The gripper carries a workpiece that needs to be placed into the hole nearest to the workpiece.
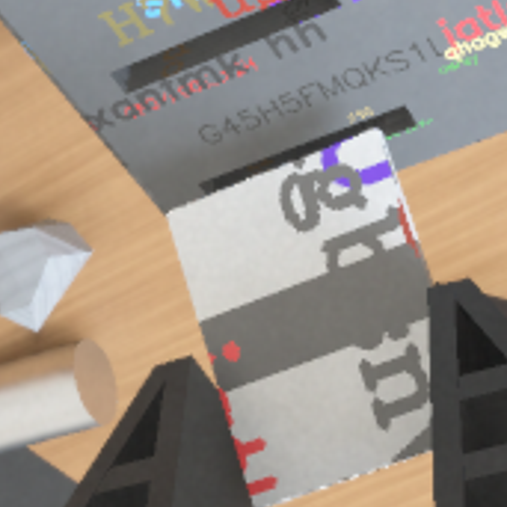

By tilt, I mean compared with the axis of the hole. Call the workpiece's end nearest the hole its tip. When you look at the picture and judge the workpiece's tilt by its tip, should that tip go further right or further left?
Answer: The tip should go further right.

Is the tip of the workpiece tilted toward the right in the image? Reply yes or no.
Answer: no

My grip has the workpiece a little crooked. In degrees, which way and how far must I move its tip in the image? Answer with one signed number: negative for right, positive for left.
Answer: -18.7°

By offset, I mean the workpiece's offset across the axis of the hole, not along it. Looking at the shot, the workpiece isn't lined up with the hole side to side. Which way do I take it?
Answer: Right

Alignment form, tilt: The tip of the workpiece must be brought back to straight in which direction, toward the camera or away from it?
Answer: The tip must be brought back 29.9° away from the camera.

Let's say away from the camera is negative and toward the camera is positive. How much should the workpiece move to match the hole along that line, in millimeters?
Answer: -3.9 mm

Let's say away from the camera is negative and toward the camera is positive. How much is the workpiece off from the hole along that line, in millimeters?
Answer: +3.9 mm
